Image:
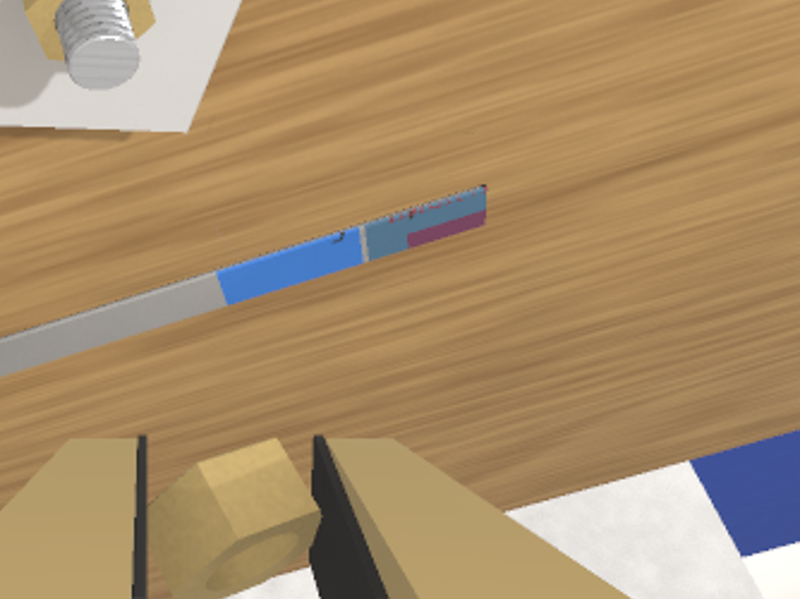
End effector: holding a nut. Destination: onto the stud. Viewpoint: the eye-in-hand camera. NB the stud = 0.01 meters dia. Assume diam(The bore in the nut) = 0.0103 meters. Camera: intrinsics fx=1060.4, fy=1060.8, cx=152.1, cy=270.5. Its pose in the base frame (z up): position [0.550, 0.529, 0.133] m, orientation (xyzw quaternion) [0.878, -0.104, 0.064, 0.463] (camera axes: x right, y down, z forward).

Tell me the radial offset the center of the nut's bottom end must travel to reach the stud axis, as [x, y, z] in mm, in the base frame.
[0.3, 3.1, 0.0]

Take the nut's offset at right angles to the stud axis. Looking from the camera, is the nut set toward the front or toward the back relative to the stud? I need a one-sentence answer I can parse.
It is set toward the back.

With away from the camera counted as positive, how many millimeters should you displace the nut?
-3.1 mm

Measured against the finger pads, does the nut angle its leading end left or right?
Left

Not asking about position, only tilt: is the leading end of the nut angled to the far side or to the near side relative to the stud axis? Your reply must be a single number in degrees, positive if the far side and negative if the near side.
-2.6

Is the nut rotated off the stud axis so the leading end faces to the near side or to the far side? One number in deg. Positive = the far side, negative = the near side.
-2.6

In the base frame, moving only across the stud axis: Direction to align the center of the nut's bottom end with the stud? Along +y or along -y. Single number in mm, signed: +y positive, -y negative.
3.1

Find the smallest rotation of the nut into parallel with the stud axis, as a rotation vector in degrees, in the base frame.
[-2, -13, 0]

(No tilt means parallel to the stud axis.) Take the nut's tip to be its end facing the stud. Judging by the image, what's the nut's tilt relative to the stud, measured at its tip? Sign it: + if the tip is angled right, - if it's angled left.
-13.4°

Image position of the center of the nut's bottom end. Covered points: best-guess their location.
[212, 488]

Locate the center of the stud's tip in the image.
[104, 65]

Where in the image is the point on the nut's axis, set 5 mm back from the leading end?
[235, 531]

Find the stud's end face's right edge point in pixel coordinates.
[139, 55]

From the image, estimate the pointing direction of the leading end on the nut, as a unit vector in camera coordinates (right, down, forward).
[-0.43, -0.74, 0.51]

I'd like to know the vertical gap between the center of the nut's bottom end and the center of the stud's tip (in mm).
59.3 mm

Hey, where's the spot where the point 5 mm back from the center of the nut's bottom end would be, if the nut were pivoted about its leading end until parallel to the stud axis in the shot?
[224, 534]
